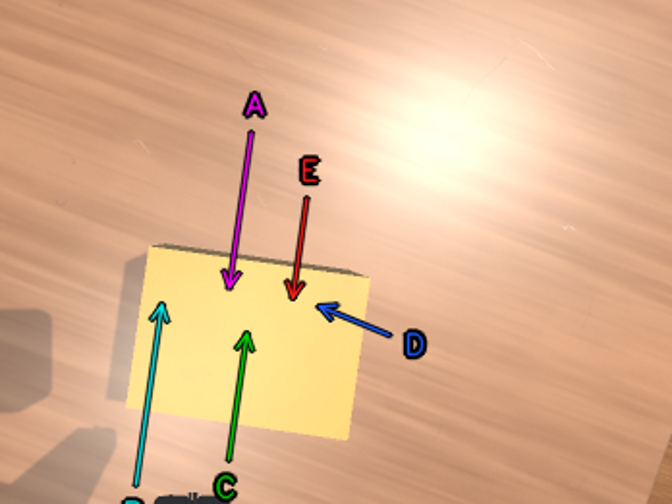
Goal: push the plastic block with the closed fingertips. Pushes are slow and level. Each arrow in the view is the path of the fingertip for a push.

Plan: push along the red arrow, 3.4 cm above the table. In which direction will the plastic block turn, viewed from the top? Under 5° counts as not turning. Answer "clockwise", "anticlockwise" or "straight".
clockwise

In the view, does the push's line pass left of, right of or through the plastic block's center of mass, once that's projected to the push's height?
Right of it

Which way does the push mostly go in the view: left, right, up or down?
down
